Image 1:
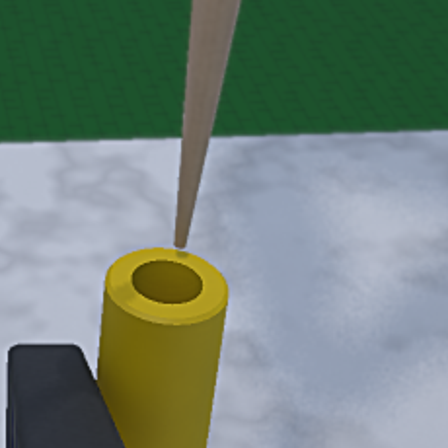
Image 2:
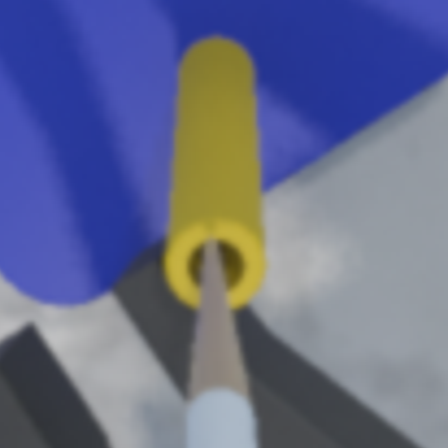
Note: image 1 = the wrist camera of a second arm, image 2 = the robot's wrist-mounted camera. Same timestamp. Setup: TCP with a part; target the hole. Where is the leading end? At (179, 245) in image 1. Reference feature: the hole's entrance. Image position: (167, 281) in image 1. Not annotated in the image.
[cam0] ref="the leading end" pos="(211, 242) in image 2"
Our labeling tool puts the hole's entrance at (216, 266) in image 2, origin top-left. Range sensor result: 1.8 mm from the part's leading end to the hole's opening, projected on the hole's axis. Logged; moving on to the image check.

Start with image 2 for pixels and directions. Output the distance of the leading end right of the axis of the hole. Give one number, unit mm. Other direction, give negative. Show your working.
Leading end at (211, 242), hole at (216, 266)
Gap along the axis ≈ 1.8 mm
Pushed straight in, it lands at (211, 237)
Its miss has a component of 5.2 px left
Scale that way ≈ 8.97 px/mm
Offset = 5.2 / 8.97 = 0.6 mm
So: -0.6
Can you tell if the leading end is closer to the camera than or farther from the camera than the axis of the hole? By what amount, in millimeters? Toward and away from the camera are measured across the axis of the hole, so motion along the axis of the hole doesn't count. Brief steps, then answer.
Image 2: leading end at (211, 242), hole at (216, 266)
Image 1: leading end at (179, 245), hole at (167, 281)
Let g be the gap along the axis, d the offset away from image 2's camera, and s the offset to the right in image 2
s ≈ -0.6 mm
In image 2 it looks -2.6 mm out along the axis: 0.38 g + 0.93 d = -2.6
In image 1 it looks 3.5 mm out along the axis: 0.8 g - 0.56 d - 0.22 s = 3.5
Solving: g = 1.8 mm, d = -3.5 mm
So: Closer, 3.5 mm
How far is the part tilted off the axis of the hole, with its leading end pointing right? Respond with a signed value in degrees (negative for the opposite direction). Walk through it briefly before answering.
Leading end at (211, 242)
30 mm back along its center line: (216, 355)
If it were straight, that would be at (210, 357)
The difference has a component of 6.4 px right
At about 10.49 px/mm, that's 6.4 / 10.49 = 0.6 mm
Its back end leans asin(0.6 / 30) = 1° that way, so its leading end points left
So: -1
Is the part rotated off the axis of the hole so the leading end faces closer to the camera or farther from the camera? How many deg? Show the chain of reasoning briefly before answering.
If it were straight, the part would be seen about 21° from end-on
It's seen about 21° from end-on
Its back end leans 21 - 21 = 0°
So: 0°
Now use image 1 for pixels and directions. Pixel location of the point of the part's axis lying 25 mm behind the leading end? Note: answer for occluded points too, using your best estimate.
(215, 5)
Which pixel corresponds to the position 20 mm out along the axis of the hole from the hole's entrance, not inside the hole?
(189, 93)
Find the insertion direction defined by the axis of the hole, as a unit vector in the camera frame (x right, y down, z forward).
[0.00, 0.86, 0.51]
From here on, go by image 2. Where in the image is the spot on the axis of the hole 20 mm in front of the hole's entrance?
(216, 340)
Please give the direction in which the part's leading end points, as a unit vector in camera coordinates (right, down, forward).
[-0.03, -0.30, 0.95]
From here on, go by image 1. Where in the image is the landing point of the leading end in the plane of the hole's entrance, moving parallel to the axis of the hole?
(178, 260)
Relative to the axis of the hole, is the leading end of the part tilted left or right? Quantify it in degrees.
Left, 1°
